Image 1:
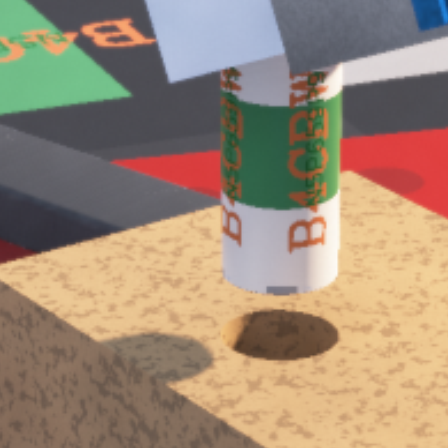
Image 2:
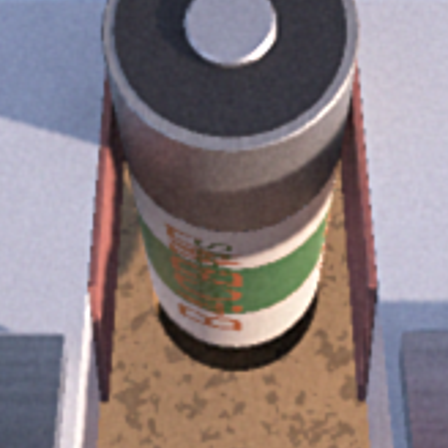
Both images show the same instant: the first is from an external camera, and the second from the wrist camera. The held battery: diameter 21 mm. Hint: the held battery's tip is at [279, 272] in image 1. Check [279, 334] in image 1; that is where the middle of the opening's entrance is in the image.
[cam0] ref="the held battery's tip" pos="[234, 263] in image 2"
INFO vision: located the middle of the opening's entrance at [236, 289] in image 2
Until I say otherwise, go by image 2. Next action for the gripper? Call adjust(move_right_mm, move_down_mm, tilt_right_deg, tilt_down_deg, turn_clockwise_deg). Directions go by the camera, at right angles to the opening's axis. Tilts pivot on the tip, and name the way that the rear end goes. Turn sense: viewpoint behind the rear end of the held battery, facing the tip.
adjust(0.2, 0.1, 0, 0, 0)
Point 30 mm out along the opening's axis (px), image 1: [281, 179]
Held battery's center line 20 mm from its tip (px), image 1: [280, 167]
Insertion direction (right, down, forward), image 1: [-0.03, 0.86, 0.51]
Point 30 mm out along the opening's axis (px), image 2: [236, 221]
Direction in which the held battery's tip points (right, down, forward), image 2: [-0.01, 0.36, 0.93]
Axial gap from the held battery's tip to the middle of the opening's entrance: 12 mm
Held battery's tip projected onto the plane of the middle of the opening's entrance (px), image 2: [234, 289]
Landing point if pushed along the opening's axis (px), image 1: [278, 334]
